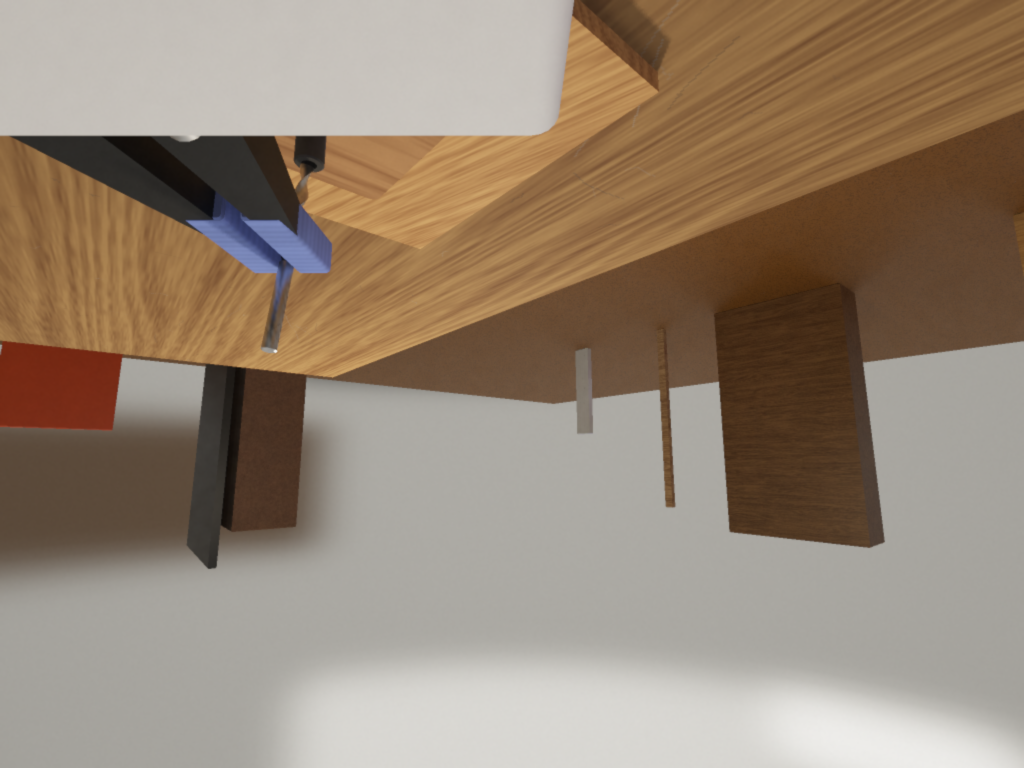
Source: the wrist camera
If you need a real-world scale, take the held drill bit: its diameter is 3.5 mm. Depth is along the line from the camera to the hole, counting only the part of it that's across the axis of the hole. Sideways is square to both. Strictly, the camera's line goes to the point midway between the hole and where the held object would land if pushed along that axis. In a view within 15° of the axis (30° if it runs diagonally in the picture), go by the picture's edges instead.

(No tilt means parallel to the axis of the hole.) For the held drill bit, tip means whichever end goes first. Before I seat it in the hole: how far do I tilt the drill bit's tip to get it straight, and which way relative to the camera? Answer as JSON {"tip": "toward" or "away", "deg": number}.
{"tip": "toward", "deg": 4}
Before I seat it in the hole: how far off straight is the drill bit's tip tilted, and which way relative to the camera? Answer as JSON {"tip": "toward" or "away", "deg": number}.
{"tip": "away", "deg": 4}
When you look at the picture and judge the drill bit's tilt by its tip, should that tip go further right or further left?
The tip should go further left.
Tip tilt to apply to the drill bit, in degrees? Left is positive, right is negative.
+6°
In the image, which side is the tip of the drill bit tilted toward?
Right
